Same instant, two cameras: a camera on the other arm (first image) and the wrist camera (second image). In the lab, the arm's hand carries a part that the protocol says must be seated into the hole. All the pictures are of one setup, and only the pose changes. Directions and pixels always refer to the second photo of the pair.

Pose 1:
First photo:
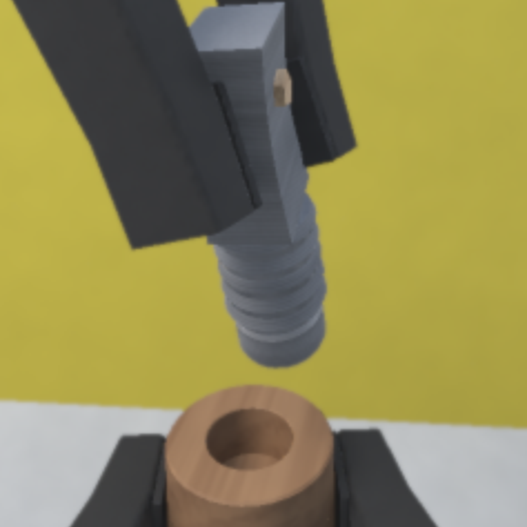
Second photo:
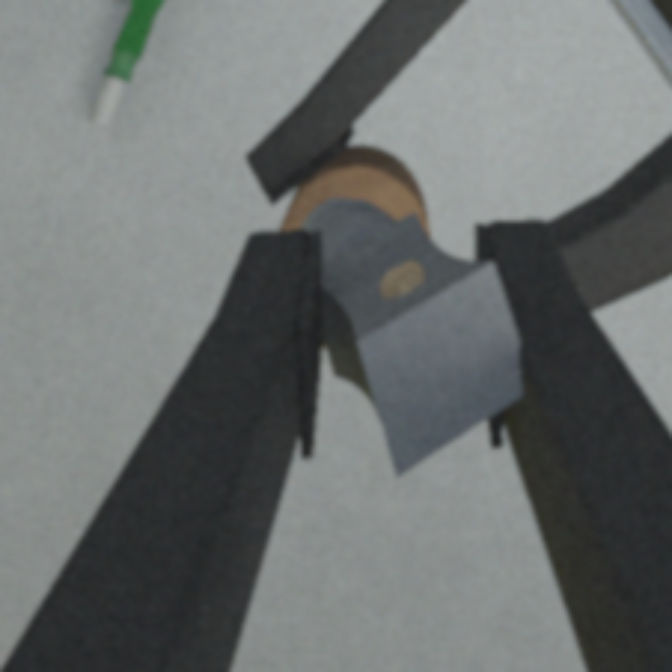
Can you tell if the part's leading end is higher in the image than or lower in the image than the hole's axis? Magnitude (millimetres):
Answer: higher, 6.1 mm
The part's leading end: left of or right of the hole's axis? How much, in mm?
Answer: left, 2.2 mm
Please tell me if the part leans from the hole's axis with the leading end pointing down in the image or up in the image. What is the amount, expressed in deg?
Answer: down, 2°
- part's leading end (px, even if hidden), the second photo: (336, 249)
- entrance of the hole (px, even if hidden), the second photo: (353, 257)

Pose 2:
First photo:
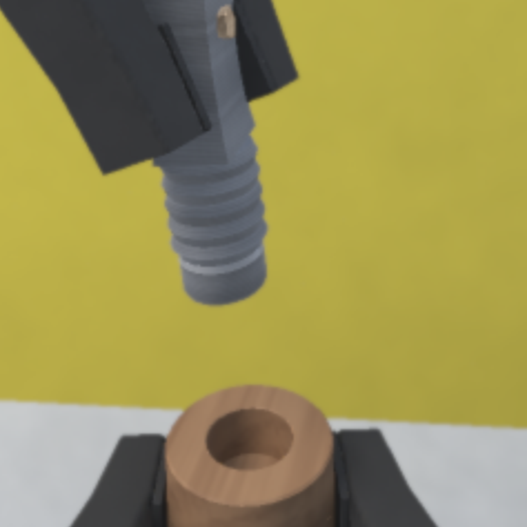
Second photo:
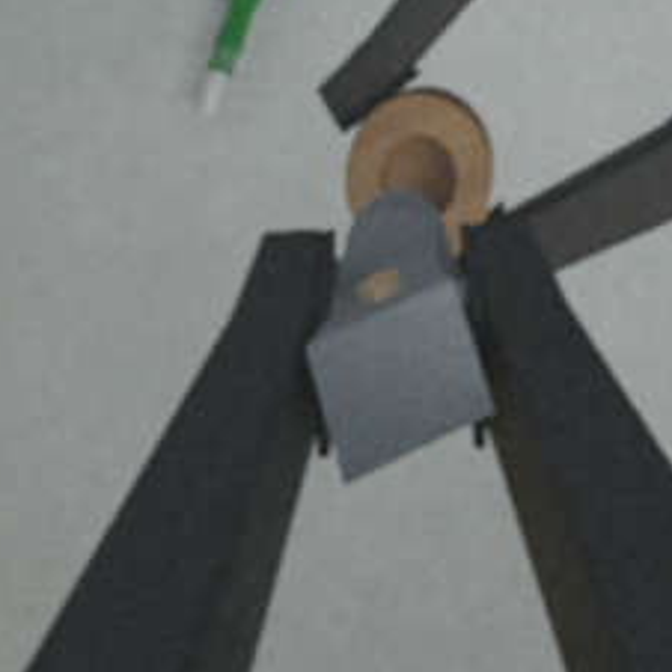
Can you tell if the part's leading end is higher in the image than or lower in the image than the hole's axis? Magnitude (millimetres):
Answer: lower, 5.3 mm
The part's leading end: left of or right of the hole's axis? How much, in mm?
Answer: left, 0.9 mm
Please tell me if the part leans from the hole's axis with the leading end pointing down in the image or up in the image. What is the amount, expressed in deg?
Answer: up, 2°
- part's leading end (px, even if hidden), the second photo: (397, 238)
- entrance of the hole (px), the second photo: (417, 177)
